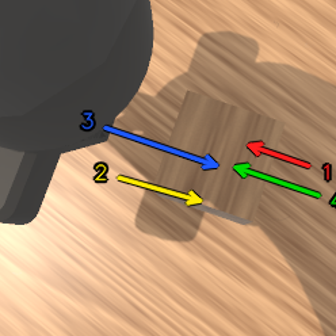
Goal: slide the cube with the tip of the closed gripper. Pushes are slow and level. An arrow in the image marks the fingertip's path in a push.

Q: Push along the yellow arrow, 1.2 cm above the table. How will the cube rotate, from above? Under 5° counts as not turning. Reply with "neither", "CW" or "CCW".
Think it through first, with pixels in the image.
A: The push goes from (119, 177) to (199, 200).
In the image, it goes mostly right.
The center of mass is at (217, 161). Projected to the push's height, it's at (216, 165).
The push's line passes below the center of mass.
Pushing right, below the center of mass, turns it counterclockwise.
Answer: CCW
